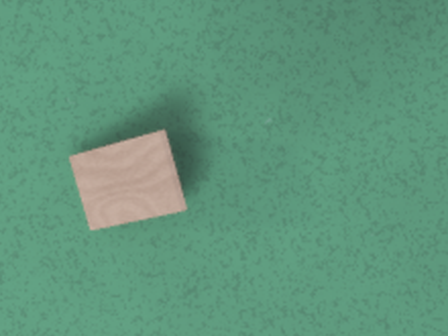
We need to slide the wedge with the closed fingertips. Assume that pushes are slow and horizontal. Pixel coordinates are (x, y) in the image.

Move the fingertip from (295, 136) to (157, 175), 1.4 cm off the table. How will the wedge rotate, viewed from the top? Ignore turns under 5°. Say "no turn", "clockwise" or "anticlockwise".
no turn
